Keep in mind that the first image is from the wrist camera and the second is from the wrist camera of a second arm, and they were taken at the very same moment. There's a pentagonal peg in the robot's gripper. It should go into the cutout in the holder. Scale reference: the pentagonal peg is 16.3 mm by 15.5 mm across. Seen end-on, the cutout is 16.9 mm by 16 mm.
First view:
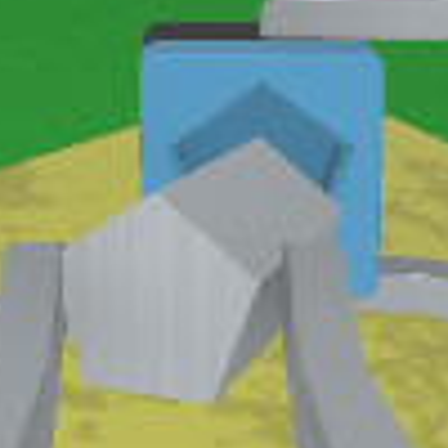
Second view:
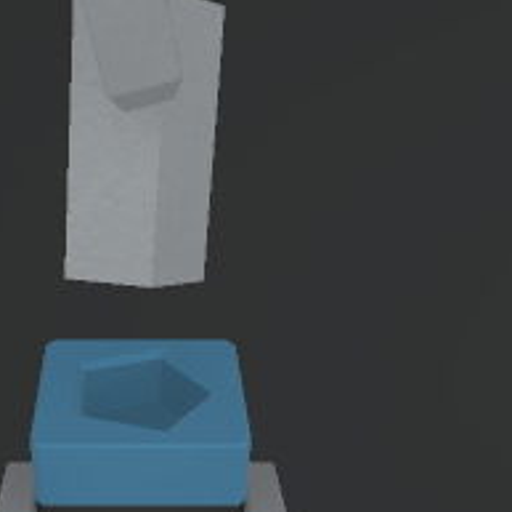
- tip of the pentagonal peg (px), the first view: [254, 228]
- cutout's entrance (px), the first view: [261, 178]
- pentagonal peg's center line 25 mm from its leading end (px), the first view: [167, 293]
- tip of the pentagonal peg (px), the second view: [129, 276]
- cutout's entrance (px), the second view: [140, 387]
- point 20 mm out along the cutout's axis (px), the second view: [140, 233]
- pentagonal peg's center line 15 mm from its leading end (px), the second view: [136, 139]
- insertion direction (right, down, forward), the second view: [0.00, 0.81, 0.59]
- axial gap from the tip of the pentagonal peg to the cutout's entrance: 14.2 mm
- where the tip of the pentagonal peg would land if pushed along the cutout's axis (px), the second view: [130, 381]
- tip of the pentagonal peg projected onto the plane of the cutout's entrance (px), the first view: [247, 191]
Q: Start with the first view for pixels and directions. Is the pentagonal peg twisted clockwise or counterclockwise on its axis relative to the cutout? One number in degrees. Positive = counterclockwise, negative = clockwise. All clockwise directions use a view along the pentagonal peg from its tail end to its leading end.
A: -2
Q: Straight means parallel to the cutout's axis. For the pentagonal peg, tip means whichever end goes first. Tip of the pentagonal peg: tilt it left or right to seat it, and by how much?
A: Left by 18°
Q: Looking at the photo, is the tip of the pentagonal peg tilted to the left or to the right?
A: To the right.
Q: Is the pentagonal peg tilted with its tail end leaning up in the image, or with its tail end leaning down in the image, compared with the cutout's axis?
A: up
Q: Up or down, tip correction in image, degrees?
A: Up 3°
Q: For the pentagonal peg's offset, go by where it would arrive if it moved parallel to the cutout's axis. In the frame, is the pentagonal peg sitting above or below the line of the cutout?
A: Below
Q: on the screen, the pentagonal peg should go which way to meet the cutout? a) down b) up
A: b
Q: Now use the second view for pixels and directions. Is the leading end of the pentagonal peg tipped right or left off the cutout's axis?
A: left
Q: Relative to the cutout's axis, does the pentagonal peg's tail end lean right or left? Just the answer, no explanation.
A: right
